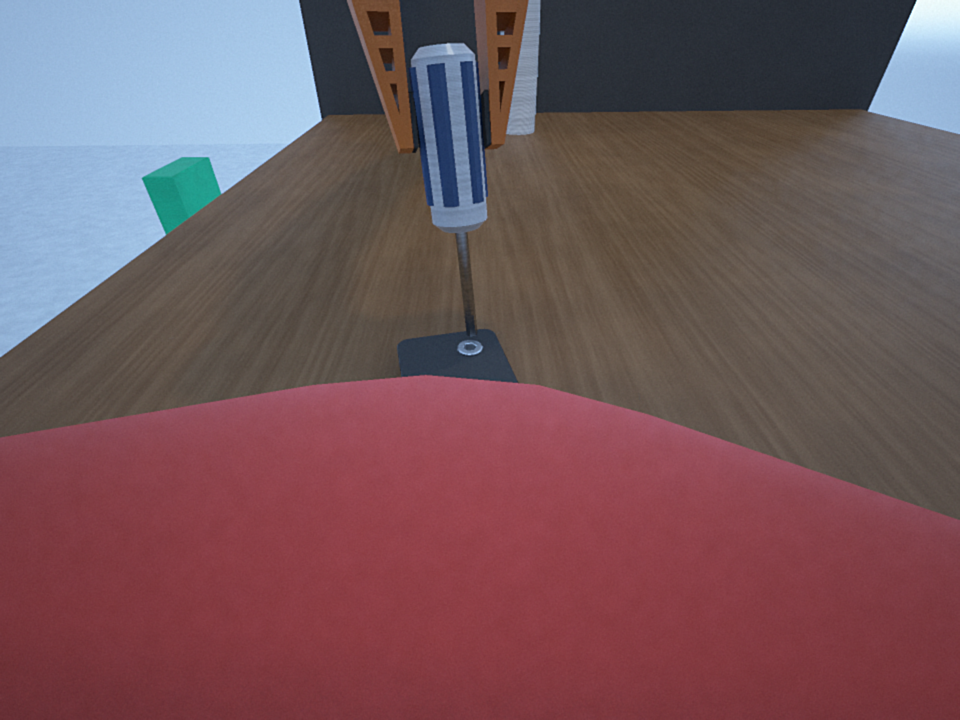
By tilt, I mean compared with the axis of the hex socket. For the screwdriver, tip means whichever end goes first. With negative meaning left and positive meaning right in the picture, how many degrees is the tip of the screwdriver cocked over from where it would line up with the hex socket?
4.4°
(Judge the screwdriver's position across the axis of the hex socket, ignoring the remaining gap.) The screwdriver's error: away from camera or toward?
Away from the camera.
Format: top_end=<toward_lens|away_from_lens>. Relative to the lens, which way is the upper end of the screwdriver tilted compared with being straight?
top_end=away_from_lens
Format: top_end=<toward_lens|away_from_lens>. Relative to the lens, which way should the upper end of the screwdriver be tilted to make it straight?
top_end=toward_lens
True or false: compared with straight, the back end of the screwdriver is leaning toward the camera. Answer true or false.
false
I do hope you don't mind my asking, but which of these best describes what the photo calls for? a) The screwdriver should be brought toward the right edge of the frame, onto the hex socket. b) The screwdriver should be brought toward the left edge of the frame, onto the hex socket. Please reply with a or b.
b
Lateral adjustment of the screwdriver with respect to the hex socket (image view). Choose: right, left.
Left
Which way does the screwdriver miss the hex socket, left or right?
right
